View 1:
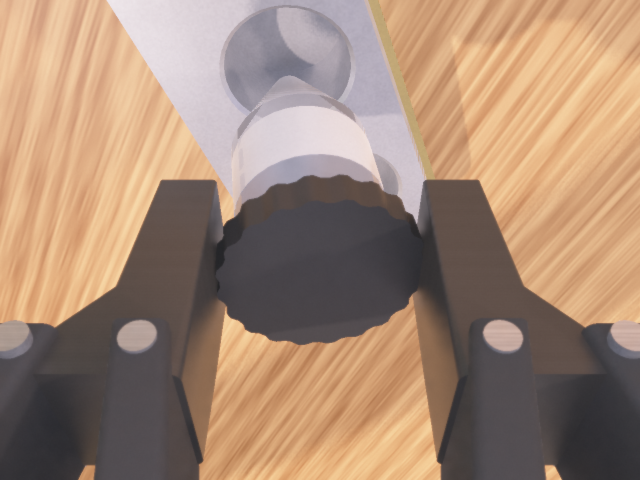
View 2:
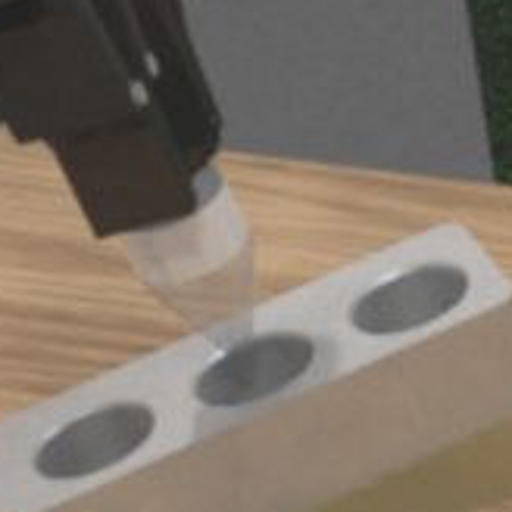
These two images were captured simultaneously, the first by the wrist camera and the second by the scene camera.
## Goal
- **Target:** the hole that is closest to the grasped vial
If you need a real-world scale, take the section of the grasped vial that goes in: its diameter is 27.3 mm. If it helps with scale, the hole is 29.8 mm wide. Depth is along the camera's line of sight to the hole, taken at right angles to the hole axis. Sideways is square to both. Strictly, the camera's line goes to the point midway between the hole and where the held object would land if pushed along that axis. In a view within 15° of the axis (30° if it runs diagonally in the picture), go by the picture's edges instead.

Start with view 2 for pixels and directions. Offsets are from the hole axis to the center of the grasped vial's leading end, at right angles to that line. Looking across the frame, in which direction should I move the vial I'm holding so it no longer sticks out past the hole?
To the right.
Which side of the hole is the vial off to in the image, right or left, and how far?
Left, 0.8 mm
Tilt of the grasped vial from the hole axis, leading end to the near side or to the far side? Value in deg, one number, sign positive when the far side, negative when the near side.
4
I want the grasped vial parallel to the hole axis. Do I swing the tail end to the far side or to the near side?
Far side
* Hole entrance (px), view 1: (288, 71)
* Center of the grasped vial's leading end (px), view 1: (288, 89)
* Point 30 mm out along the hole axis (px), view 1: (291, 147)
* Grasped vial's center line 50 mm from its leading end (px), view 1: (315, 241)
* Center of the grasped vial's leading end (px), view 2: (239, 346)
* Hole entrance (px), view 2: (252, 367)
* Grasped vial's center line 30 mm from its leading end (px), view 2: (190, 245)
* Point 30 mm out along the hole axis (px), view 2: (205, 263)
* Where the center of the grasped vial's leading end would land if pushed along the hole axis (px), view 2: (249, 368)
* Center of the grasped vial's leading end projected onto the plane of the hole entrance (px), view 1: (288, 74)
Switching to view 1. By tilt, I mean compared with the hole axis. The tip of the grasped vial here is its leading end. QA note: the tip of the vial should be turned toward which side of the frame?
Right
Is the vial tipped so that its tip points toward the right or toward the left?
Its tip points toward the left.
